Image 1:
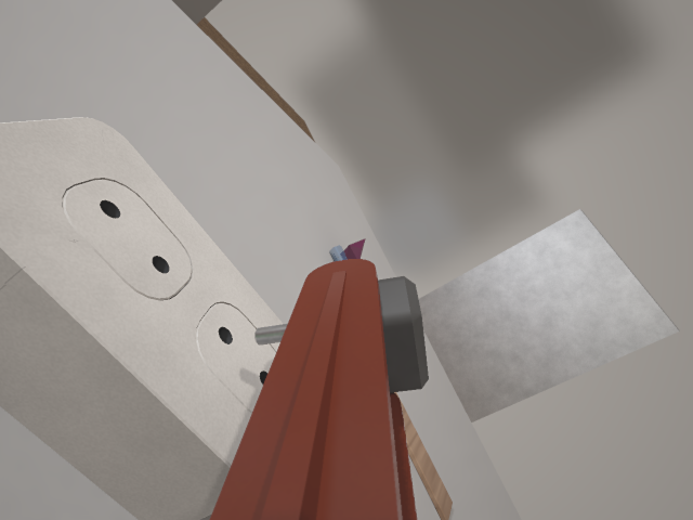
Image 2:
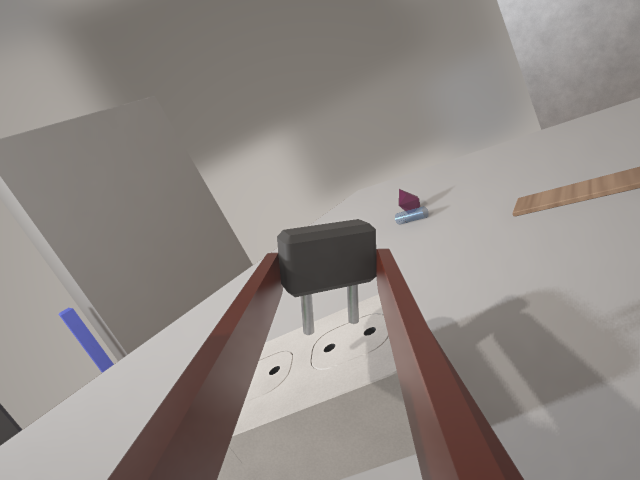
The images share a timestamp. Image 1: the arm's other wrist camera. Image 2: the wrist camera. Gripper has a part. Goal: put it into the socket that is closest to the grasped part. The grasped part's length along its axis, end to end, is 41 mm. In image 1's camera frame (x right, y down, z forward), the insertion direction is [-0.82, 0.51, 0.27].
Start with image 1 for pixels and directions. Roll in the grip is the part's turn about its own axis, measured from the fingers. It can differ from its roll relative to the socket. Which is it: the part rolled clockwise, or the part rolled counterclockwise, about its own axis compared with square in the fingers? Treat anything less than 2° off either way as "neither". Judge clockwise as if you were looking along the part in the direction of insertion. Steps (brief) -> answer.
Across its tip, its midline runs from (268, 362) to (270, 349)
Square in the fingers, that would run from (267, 360) to (271, 351)
So it's rolled about 24° counterclockwise
=> Counterclockwise
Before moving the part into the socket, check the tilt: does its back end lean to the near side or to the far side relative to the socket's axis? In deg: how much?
10° to the far side
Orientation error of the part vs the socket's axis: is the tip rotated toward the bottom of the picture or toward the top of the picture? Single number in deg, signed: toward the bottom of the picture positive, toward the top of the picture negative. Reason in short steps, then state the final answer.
Tip at (269, 355)
30 mm back along its center line: (380, 340)
If it were straight, that would be at (362, 302)
The difference has a component of 44.1 px toward the bottom of the picture
At about 4.02 px/mm, that's 44.1 / 4.02 = 11.0 mm
Its back end leans asin(11.0 / 30) = 22° that way, so its tip points toward the top of the picture
=> -22
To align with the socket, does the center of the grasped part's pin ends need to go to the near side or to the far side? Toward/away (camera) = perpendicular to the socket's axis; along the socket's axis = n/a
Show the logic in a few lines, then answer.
Image 1: tip at (269, 355), socket at (246, 358)
Image 2: tip at (331, 327), socket at (349, 339)
Let g be the gap along the axis, d the offset away from image 1's camera, and s the offset downward in image 1
s ≈ 2.9 mm
In image 1 it looks 5.5 mm out along the axis: 0.82 g + 0.57 d - 0.01 s = 5.5
In image 2 it looks -3.8 mm across the axis (right is positive): 0.6 d + 0.8 s = -3.8
Solving: g = 13.8 mm, d = -10.2 mm
=> Far side
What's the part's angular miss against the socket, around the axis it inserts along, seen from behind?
24 degrees counterclockwise
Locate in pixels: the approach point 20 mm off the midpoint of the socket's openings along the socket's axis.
(298, 327)
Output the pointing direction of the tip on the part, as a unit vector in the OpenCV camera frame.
[-0.98, 0.16, 0.13]
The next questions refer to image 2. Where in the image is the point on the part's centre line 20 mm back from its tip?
(329, 279)
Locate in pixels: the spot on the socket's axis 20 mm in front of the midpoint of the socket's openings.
(328, 301)
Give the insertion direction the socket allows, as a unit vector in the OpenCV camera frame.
[0.45, 0.86, 0.22]
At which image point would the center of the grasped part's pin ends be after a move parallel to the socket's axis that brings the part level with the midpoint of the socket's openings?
(347, 355)
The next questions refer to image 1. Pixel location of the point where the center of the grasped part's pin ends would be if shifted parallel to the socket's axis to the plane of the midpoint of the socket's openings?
(231, 377)
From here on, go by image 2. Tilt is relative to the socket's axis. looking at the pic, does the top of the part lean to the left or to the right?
right
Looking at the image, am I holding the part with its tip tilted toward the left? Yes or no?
Yes
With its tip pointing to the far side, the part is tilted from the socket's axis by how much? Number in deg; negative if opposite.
6
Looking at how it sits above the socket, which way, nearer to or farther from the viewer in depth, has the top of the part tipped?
Toward the viewer
